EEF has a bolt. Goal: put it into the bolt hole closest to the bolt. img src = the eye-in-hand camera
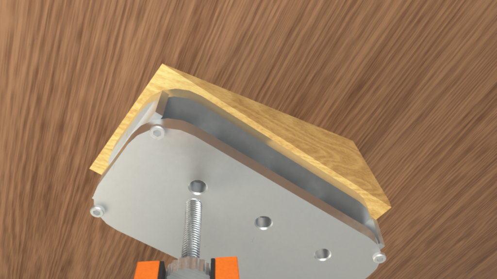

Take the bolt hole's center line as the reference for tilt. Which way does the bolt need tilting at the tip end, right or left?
Right
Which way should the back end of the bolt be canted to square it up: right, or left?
It should be canted left.
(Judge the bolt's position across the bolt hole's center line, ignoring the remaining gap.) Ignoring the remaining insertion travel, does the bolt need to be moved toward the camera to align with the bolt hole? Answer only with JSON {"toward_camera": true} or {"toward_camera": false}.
{"toward_camera": true}
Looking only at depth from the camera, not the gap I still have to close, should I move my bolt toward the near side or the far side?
Toward the near side.
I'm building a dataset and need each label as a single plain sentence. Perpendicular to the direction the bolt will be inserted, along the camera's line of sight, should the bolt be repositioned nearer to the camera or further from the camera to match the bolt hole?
It should be repositioned nearer to the camera.
